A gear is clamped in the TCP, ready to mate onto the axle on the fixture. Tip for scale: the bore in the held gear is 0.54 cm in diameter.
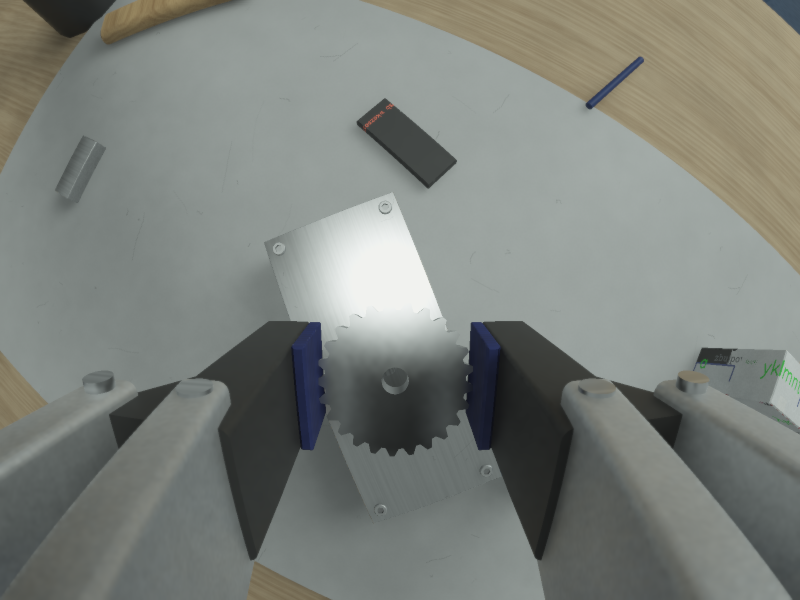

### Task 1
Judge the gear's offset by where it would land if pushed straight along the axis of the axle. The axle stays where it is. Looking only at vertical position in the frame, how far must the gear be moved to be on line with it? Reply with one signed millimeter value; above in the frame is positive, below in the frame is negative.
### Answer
+1.3 mm

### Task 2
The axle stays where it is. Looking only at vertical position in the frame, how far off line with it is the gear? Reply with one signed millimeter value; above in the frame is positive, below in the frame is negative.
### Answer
-1.3 mm

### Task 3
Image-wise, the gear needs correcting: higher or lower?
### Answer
Higher

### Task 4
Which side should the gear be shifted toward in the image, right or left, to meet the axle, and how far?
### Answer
Left, 2.2 mm

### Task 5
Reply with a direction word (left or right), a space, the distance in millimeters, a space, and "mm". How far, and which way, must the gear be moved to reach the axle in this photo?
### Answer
left 2.2 mm

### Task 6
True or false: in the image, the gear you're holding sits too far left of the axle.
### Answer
False
